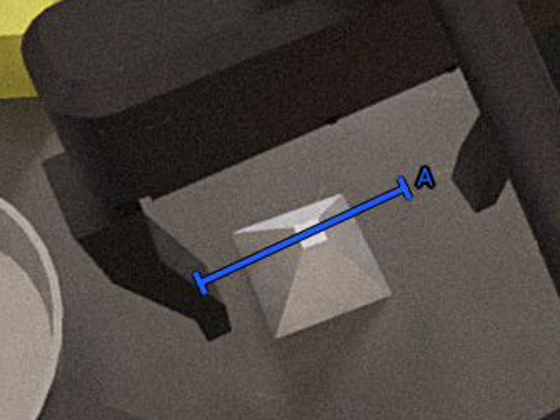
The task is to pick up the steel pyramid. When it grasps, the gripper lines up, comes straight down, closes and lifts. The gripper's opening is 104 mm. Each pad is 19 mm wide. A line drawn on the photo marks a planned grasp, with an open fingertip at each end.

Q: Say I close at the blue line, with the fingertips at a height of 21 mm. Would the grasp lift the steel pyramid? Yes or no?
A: No
